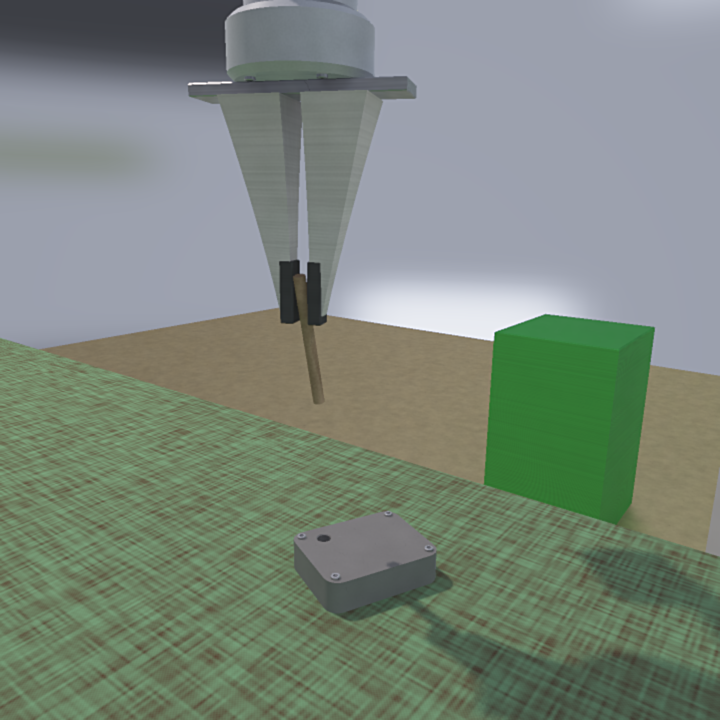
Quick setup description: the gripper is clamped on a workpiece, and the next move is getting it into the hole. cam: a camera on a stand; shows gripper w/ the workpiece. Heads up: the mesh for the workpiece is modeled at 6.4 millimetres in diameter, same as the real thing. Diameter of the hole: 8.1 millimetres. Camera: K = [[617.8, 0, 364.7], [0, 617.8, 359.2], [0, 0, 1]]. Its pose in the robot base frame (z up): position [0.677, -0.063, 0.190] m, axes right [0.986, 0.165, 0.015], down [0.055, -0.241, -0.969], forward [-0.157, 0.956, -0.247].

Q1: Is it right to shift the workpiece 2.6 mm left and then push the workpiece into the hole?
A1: No. That move goes the wrong way. Tilt the workpiece's top 8° right and 10° farther from the camera, pivoting on its leading end. Shift the workpiece 2.6 mm right. Then guide it straight in.
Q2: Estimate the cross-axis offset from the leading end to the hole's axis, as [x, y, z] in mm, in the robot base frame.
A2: [2.5, 0.8, 0.0]
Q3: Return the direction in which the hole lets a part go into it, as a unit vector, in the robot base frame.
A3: [0.00, 0.00, -1.00]
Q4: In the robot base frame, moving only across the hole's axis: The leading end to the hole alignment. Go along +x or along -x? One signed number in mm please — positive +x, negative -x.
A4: 2.5
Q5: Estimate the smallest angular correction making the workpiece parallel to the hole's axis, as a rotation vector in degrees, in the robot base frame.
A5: [-12, 5, 0]
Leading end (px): (318, 401)
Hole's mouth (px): (323, 537)
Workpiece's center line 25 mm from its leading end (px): (312, 361)
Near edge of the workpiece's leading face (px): (319, 404)
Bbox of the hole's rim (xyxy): [317, 534, 330, 541]
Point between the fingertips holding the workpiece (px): (303, 322)
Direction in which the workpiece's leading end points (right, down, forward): [0.10, 0.90, 0.42]
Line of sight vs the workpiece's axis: 62°
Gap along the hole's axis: 84.0 mm
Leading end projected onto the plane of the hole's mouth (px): (319, 538)
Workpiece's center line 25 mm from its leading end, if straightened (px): (318, 357)
